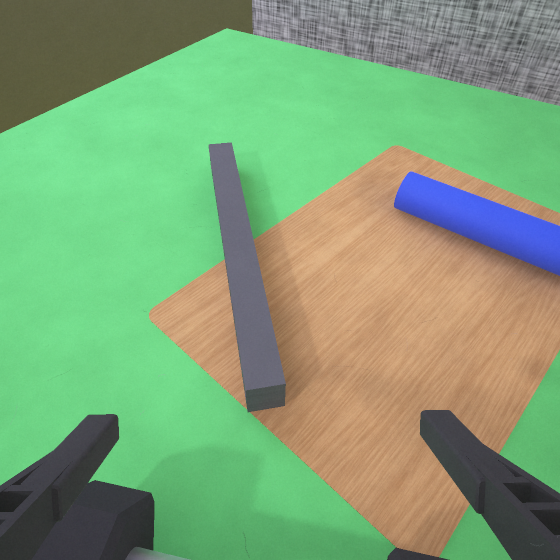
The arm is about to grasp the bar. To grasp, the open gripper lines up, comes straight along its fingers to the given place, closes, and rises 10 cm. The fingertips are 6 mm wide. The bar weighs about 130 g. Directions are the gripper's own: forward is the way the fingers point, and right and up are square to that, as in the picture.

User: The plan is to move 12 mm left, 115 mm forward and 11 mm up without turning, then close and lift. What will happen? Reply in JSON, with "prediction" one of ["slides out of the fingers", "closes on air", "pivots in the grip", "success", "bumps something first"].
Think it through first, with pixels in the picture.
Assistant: Open fingertips: (164, 318) and (331, 317)
Their height above the table: 33 mm
Way in: clear.
Between the pads: nothing. They close 7 mm to the side of it.
Answer: {"prediction": "closes on air"}

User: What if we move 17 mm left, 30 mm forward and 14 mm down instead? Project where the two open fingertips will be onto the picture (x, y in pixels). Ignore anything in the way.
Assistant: (105, 426) and (350, 423)

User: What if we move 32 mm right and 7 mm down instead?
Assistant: (221, 446) and (516, 442)
